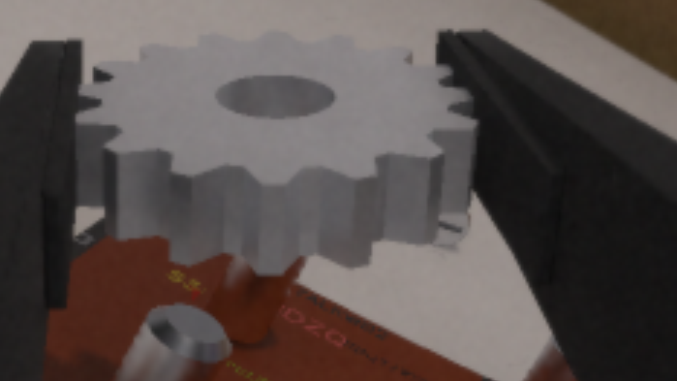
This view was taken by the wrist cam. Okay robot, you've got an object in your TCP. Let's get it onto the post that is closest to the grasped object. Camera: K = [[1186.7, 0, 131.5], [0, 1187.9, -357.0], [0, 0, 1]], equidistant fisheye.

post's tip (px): (194, 323)
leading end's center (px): (272, 175)
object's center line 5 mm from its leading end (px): (274, 133)
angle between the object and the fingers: 90°
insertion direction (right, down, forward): [-0.40, 0.92, 0.01]
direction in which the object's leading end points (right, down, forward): [0.00, 1.00, 0.00]
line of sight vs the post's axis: 61°
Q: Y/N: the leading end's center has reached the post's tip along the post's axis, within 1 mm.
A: no
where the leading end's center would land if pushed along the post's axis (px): (194, 319)
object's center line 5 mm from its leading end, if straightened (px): (292, 136)
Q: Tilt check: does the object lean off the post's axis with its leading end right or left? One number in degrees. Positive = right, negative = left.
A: +22
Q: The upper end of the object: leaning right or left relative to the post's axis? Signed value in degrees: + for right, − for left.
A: -22
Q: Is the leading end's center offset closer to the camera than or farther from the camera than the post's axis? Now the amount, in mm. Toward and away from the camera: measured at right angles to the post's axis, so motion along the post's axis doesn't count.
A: 0.7 mm farther
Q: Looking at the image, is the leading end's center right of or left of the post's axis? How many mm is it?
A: 0.3 mm left
